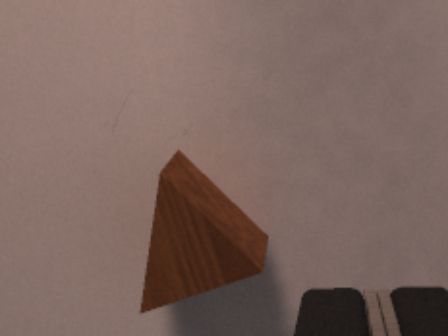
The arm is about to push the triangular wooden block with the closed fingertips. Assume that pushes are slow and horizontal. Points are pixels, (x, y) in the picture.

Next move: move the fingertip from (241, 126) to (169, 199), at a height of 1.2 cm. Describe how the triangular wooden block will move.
It slides, and turns counterclockwise by about 45° (seen from above).
